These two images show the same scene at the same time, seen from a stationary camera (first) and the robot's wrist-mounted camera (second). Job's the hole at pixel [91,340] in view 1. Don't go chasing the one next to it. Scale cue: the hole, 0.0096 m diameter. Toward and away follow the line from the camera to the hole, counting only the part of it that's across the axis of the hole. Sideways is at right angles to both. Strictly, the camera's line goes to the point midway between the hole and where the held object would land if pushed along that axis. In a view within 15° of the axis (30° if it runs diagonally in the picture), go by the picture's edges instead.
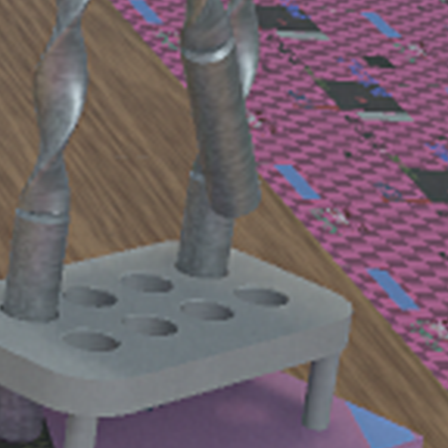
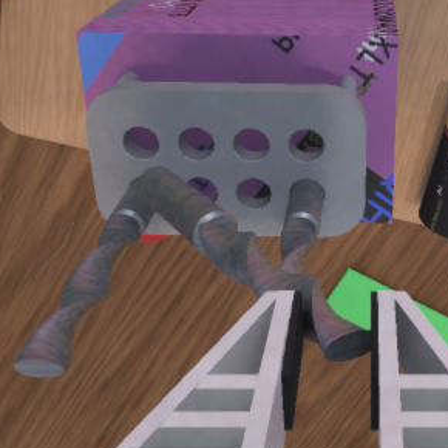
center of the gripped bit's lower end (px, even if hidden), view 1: (235, 200)
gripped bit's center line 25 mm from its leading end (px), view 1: (218, 106)
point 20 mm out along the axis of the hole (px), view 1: (106, 229)
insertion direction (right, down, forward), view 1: [-0.14, 0.94, 0.30]
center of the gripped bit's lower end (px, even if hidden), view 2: (155, 183)
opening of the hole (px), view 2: (306, 146)
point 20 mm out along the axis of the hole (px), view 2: (299, 180)
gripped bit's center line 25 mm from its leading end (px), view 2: (189, 211)
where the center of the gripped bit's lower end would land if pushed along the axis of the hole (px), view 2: (174, 151)
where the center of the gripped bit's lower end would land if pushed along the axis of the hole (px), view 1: (220, 299)
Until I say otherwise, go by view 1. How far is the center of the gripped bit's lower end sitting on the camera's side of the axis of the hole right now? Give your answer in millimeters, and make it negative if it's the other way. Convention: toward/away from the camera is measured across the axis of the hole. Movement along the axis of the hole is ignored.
-28.5
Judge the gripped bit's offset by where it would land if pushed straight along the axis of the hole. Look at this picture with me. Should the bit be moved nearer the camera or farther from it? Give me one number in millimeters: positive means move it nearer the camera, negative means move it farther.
+28.5 mm
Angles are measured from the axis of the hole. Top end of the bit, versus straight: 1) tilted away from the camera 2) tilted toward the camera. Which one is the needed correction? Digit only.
1
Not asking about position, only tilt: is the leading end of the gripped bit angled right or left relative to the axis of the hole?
right
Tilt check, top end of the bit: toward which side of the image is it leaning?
Left
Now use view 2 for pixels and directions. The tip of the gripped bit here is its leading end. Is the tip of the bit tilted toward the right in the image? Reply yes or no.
no
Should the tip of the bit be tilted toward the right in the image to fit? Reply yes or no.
yes
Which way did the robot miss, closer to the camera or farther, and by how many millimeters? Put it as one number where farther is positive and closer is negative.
+15.6 mm
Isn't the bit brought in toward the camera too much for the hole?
No
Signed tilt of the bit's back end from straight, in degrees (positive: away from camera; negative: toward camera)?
-23.4°
